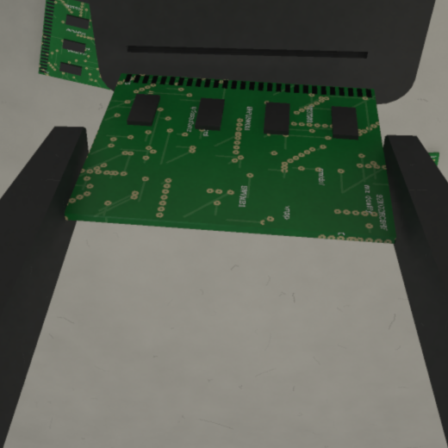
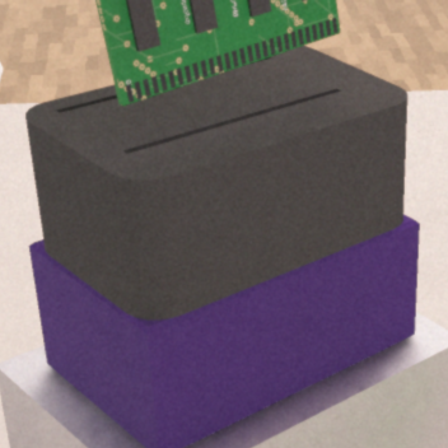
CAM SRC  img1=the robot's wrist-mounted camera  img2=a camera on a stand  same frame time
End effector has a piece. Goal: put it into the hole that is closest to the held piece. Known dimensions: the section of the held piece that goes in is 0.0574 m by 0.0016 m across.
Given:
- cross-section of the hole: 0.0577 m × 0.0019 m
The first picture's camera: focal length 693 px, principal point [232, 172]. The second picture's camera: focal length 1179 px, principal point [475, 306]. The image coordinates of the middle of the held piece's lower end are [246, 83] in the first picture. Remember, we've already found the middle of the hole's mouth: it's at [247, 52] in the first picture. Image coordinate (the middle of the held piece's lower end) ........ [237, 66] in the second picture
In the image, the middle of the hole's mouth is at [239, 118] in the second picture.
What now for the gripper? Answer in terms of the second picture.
Swing the piece's rear end 7.1 degrees right and 3.7 degrees closer to the camera, pivoting on its leading end. Then push it straight in.
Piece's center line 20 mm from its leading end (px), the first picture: [240, 134]
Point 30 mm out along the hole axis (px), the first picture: [246, 136]
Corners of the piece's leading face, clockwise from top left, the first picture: [125, 73], [370, 88], [369, 94], [125, 79]
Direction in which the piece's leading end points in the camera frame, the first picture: [0.08, -0.62, 0.78]
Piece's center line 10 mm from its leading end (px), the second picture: [229, 21]
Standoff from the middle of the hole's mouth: 0.0121 m
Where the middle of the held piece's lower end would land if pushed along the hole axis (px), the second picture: [239, 118]
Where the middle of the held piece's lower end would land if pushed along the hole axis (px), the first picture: [246, 52]

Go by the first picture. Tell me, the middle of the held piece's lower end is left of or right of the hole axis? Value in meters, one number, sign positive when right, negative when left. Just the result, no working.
0.0000
